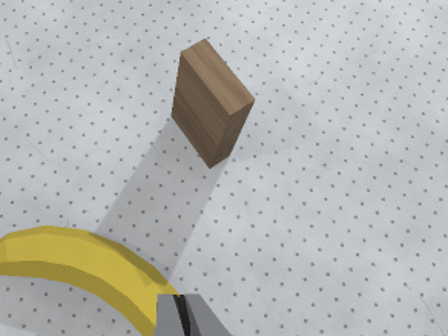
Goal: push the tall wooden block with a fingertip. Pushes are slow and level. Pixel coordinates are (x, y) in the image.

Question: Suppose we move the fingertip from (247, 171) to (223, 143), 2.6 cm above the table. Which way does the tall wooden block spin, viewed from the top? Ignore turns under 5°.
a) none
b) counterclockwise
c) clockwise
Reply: a
